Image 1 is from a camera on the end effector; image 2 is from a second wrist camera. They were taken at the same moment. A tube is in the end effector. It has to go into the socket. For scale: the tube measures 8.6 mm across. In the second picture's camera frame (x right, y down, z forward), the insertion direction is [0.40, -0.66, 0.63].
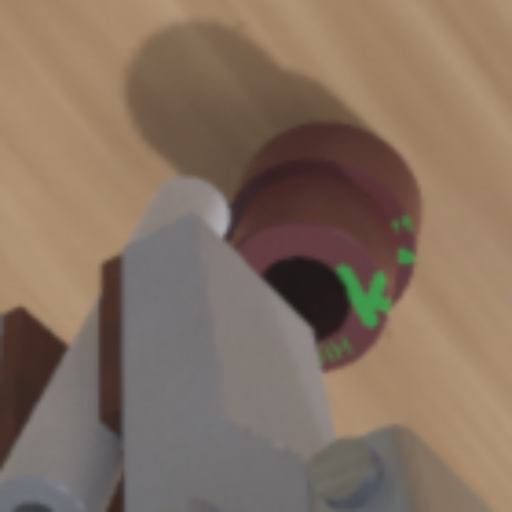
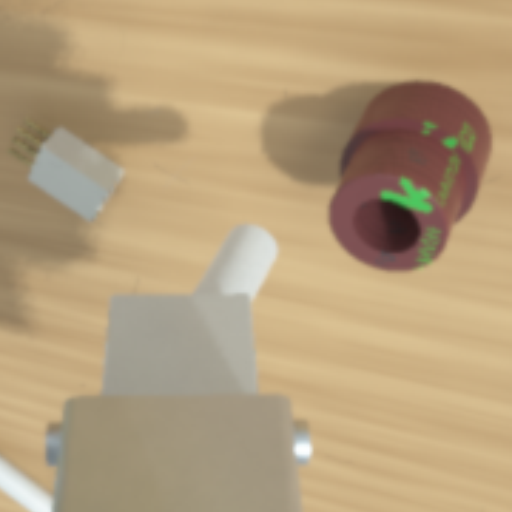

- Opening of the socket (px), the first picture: (301, 300)
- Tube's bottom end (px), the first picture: (188, 213)
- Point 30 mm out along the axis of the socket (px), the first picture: (260, 439)
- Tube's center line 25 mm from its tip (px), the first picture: (134, 324)
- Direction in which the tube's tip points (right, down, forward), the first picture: [0.24, -0.44, 0.87]
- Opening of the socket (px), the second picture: (386, 226)
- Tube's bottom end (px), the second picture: (252, 245)
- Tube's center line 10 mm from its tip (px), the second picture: (230, 284)
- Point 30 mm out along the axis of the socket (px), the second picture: (332, 351)
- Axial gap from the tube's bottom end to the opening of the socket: 12.1 mm
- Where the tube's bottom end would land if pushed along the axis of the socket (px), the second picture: (277, 201)
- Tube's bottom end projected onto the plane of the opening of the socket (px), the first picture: (210, 169)
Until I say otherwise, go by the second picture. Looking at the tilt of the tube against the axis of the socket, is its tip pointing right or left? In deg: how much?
0°
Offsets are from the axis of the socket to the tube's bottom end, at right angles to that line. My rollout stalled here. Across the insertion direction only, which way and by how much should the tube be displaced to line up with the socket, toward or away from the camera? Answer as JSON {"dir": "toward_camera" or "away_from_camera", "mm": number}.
{"dir": "toward_camera", "mm": 5.5}
